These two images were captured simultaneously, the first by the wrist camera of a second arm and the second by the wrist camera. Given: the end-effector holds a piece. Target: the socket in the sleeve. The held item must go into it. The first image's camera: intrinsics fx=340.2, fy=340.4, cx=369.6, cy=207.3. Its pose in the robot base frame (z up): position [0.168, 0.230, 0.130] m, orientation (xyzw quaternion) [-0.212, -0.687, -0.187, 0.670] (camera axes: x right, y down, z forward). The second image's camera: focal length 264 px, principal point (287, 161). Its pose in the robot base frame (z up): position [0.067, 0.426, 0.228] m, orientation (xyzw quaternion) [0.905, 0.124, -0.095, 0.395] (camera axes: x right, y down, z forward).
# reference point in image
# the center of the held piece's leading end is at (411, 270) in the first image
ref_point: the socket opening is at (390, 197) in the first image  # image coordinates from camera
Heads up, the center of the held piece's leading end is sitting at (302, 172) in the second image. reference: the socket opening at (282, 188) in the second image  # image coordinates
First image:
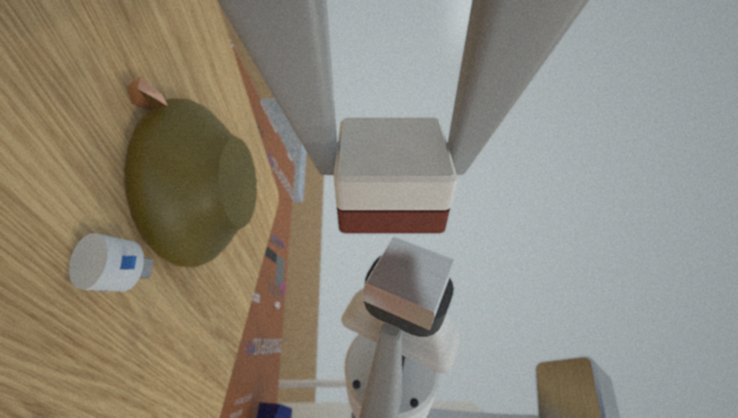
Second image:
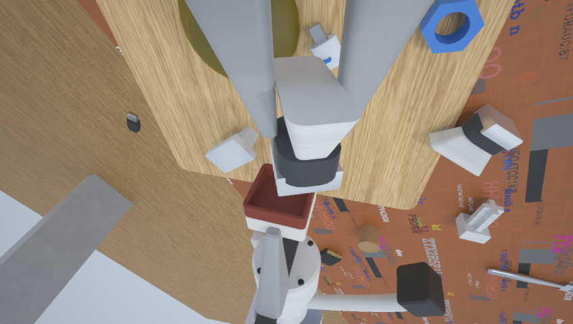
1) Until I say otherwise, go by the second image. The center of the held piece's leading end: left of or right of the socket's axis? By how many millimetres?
Right, 11 mm
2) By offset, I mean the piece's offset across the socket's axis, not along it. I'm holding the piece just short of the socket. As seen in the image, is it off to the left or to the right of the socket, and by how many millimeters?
To the right, 11 mm
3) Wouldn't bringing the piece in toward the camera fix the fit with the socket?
No
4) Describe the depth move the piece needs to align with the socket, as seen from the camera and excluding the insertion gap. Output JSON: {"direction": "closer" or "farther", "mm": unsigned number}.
{"direction": "farther", "mm": 13}
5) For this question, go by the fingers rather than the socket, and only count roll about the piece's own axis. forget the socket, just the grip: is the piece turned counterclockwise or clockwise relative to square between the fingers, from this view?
counterclockwise
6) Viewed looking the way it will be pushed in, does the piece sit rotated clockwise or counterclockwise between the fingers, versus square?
counterclockwise
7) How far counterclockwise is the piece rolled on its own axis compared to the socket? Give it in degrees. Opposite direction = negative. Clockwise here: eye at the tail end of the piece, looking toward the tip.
26
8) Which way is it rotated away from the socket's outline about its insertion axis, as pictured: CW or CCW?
CCW
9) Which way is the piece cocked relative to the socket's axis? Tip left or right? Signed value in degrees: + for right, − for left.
-1
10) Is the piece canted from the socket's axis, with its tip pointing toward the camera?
Yes
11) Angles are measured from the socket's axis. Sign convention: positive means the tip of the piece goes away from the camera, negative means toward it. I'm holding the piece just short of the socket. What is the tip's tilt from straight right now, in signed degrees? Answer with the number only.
-2
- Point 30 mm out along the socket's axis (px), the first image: (387, 247)
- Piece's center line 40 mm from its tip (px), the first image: (401, 320)
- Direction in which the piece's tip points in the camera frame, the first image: [0.04, -0.73, -0.68]
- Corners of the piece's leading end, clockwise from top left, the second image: (272, 157), (322, 152), (337, 189), (279, 196)
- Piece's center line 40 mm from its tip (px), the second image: (306, 99)
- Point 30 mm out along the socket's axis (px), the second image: (280, 151)
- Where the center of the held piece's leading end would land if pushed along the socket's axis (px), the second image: (301, 205)
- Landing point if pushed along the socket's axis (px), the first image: (418, 225)
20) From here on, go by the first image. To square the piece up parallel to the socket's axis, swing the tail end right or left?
Right
